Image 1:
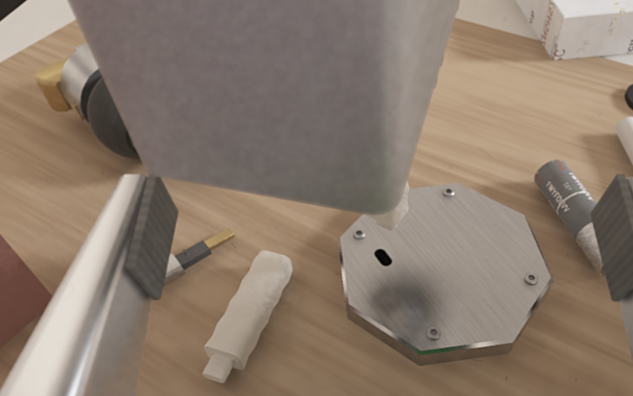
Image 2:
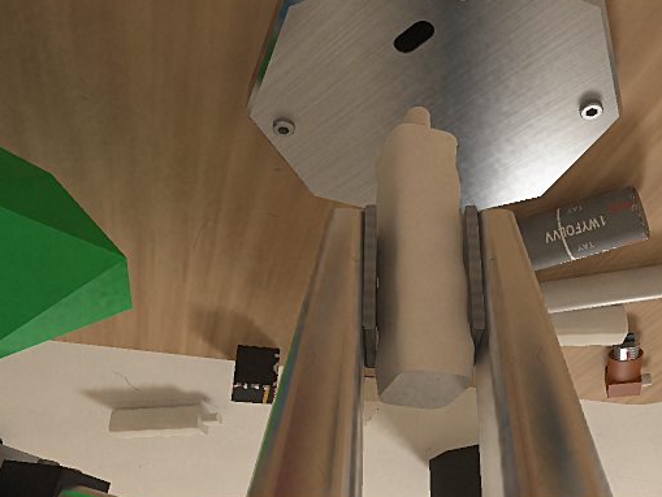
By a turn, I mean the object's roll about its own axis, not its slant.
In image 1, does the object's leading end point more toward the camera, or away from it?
away
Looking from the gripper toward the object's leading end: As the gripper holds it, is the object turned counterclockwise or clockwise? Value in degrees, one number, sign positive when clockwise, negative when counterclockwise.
19
